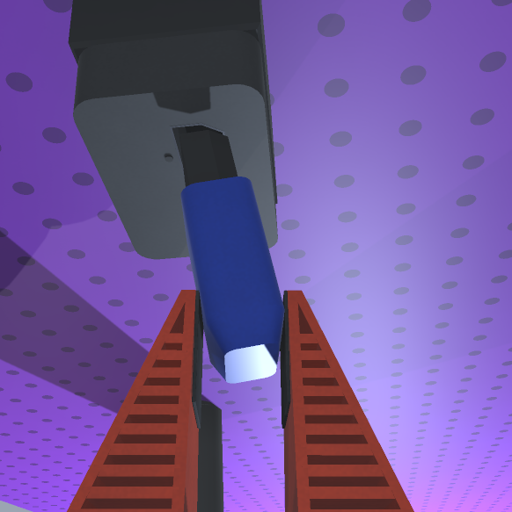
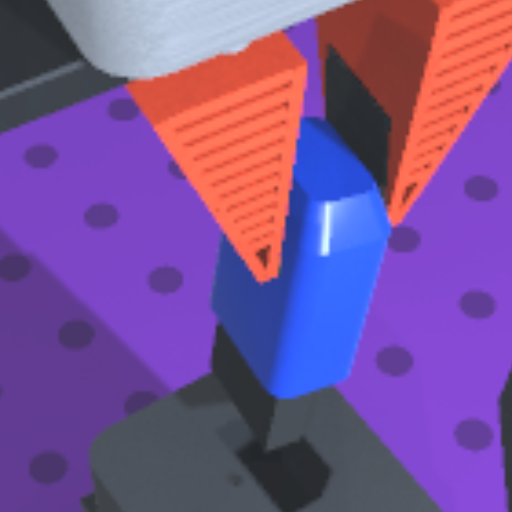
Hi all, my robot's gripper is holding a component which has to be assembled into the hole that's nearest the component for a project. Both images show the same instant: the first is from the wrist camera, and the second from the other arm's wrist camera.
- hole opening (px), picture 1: (203, 154)
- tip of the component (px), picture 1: (205, 160)
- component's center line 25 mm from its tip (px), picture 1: (225, 249)
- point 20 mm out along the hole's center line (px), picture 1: (203, 222)
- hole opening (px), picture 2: (279, 457)
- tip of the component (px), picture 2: (264, 399)
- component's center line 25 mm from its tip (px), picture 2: (288, 295)
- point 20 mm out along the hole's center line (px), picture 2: (281, 388)
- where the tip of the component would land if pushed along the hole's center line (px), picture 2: (264, 425)
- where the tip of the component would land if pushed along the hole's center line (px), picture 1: (205, 134)

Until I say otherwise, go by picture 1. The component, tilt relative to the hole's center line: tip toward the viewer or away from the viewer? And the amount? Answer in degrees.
1 deg away

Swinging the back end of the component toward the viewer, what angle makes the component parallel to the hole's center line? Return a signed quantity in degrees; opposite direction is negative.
-1

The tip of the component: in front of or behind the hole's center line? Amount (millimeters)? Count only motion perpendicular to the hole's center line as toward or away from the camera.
7.0 mm in front

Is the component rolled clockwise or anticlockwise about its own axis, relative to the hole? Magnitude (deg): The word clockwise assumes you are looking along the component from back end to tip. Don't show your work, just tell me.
6 deg clockwise

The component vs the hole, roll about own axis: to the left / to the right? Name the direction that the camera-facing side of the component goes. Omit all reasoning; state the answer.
right
